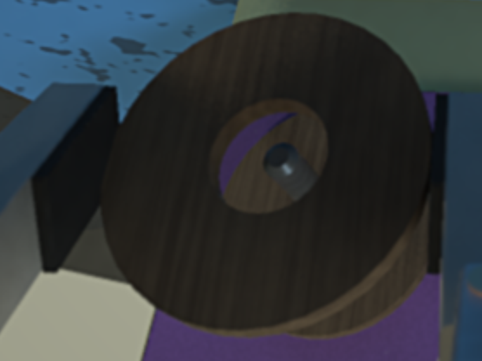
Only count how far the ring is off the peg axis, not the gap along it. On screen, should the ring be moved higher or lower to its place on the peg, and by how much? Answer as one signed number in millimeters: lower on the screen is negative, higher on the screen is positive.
+8.4 mm
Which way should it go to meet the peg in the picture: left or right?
Left
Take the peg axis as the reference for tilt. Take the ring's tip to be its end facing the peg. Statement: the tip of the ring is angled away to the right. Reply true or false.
false
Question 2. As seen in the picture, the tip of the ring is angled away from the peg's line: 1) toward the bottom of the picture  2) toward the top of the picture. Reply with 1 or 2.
1
